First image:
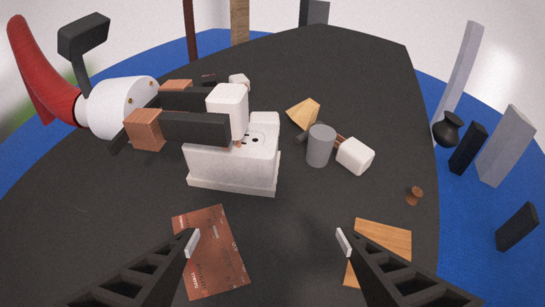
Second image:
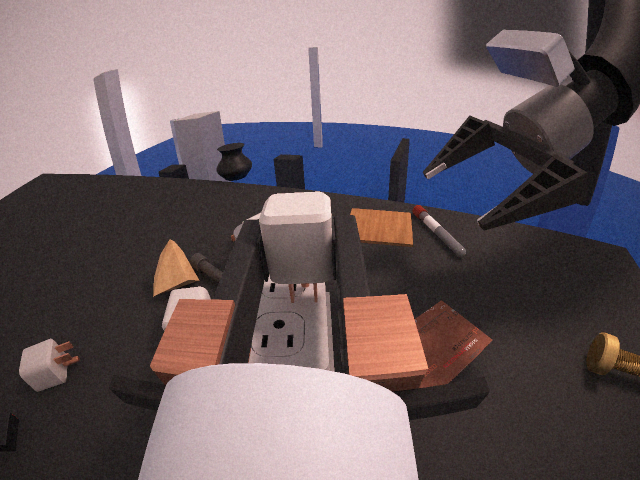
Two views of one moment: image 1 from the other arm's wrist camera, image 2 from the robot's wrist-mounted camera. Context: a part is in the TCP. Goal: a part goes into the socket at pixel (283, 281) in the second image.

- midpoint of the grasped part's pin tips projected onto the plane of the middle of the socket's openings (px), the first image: [232, 147]
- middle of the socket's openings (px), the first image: [249, 139]
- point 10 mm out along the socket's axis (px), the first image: [248, 131]
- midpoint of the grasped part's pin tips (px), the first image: [232, 145]
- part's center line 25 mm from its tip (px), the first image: [230, 123]
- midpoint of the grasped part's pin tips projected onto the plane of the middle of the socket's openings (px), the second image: [305, 295]
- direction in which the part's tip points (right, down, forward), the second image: [0.05, 0.83, 0.56]
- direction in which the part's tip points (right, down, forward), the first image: [-0.03, 0.73, 0.68]
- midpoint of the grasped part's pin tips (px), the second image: [305, 292]
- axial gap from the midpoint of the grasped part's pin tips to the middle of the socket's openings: 2.1 mm
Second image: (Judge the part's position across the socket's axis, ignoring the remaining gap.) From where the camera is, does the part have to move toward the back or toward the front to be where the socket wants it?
back
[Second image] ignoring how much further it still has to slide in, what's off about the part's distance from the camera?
it's too close
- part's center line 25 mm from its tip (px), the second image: [301, 257]
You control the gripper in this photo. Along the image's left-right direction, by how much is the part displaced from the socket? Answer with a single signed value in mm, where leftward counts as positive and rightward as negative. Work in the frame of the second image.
-11.3 mm
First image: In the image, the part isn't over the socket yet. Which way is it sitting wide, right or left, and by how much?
Left, 16.0 mm
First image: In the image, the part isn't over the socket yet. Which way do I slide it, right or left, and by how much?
Right, 16.0 mm
